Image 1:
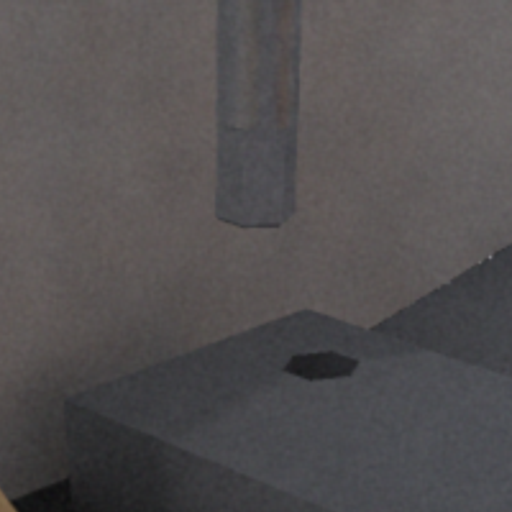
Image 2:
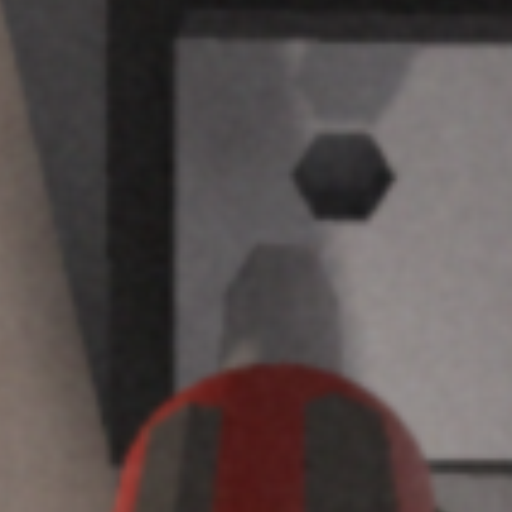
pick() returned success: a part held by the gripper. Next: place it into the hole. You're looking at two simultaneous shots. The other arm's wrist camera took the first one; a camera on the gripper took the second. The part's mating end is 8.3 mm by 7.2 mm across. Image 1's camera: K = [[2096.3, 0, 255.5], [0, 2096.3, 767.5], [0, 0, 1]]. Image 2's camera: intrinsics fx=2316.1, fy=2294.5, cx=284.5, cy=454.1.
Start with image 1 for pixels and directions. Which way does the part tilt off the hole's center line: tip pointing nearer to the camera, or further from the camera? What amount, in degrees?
2 deg nearer

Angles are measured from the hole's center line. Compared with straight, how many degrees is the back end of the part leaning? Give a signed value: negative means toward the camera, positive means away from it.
+2°

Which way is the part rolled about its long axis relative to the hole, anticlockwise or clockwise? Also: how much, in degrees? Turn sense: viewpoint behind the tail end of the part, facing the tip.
2 deg clockwise

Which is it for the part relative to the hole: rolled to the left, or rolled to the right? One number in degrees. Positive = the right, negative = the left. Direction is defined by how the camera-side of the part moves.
-2
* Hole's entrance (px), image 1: (321, 365)
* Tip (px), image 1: (255, 219)
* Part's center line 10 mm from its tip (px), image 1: (257, 119)
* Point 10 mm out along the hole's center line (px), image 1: (320, 274)
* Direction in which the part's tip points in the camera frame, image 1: [-0.02, 0.86, 0.50]
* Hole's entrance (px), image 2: (343, 177)
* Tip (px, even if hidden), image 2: (281, 289)
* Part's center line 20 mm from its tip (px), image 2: (280, 362)
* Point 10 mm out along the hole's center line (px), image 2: (345, 210)
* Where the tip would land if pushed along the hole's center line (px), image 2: (283, 230)
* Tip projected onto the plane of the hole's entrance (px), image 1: (259, 366)
